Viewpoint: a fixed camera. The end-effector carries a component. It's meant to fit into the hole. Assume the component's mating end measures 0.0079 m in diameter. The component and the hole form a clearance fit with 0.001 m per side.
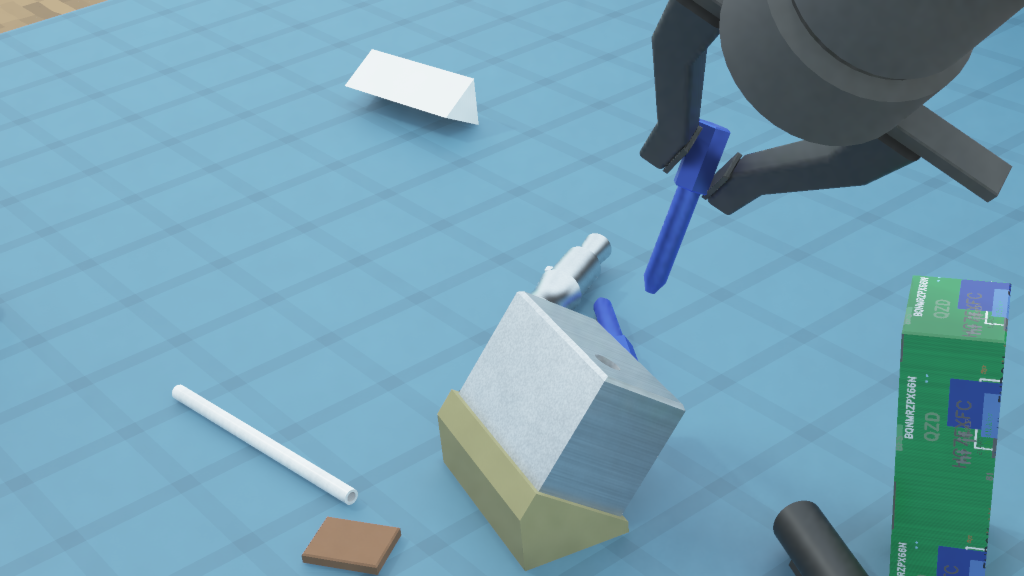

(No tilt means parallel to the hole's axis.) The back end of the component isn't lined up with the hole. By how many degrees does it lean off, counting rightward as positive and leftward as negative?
-10°
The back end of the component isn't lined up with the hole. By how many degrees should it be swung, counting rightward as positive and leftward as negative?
+10°
